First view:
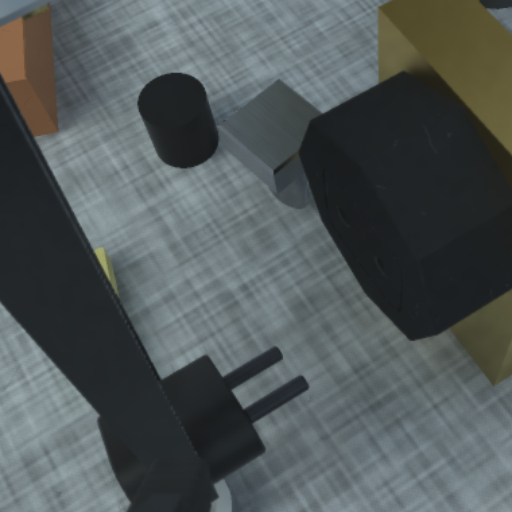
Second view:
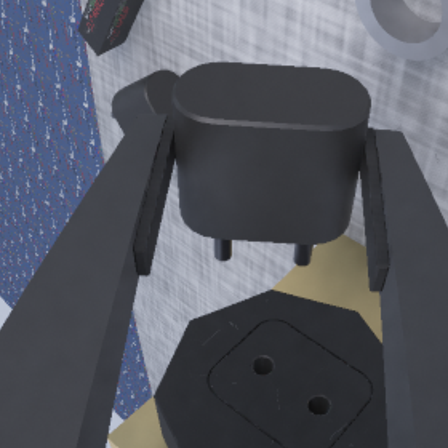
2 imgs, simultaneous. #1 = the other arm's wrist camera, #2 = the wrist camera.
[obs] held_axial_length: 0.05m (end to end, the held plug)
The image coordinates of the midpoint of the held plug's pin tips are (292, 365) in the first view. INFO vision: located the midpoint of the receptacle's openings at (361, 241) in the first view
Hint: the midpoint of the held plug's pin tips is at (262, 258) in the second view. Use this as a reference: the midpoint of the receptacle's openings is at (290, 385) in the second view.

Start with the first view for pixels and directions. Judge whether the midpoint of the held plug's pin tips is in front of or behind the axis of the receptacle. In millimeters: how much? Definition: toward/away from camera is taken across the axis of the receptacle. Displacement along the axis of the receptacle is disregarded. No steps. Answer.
0 mm
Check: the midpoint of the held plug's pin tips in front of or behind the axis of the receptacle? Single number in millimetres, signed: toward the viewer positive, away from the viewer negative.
0
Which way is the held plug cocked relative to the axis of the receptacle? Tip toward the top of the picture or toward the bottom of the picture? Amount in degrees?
0 degrees
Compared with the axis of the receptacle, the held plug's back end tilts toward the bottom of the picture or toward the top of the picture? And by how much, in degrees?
0 degrees
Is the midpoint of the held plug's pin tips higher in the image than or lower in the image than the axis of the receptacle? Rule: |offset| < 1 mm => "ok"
Lower
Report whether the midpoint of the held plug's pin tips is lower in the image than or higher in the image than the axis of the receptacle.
Lower
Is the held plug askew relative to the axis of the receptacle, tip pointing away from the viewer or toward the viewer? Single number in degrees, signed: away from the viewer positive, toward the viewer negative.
0
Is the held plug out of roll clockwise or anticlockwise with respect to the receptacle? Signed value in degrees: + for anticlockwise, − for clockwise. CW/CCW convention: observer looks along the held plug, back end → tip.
37
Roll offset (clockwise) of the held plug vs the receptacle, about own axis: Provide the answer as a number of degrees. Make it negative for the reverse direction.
-37
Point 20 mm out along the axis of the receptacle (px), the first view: (299, 277)
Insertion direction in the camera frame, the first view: [0.84, -0.50, 0.20]
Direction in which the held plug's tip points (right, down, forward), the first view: [0.84, -0.50, 0.20]
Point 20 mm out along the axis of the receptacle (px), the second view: (296, 348)
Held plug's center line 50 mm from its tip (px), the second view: (272, 92)
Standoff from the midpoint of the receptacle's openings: 34 mm
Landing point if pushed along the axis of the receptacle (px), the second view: (257, 331)
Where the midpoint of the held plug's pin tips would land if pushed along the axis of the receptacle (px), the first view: (398, 302)
